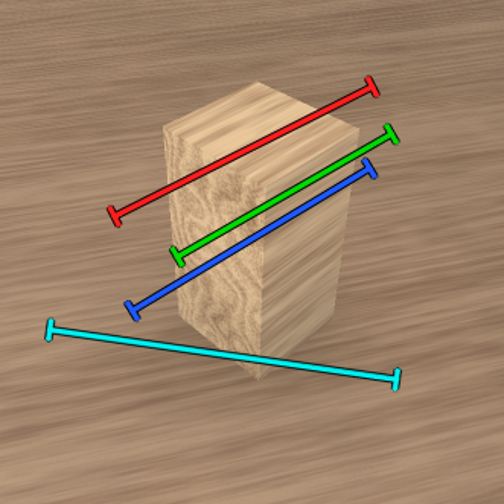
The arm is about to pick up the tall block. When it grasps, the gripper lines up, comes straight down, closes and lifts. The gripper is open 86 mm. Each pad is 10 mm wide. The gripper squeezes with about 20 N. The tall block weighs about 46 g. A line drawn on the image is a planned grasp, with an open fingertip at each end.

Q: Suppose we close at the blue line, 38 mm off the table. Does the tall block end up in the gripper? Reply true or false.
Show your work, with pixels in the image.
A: Open fingertips: [132, 310] and [369, 168]
Way in: clear.
The fingers overlap it by 30 mm from their tips.
Width at the pads: 32 mm
Once gripped, the pads press on it head-on.
Weight: about 46 g
Center of mass: [257, 234], 4 mm horizontally from the middle of where it's gripped
The pads can hold that.
Answer: true
